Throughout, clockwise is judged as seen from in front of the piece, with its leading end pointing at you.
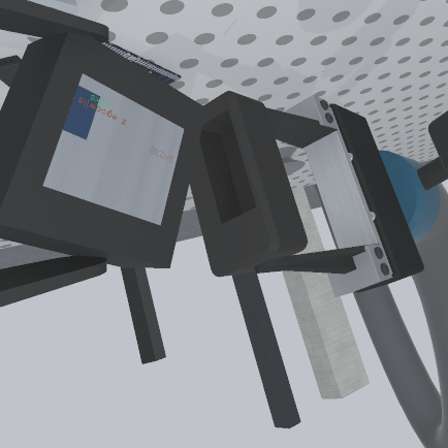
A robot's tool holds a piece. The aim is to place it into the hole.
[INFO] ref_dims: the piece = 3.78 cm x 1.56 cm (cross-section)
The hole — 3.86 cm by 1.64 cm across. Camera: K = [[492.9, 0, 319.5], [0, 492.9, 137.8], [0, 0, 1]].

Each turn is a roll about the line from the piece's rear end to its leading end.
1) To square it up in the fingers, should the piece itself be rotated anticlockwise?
yes
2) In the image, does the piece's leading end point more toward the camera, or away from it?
away
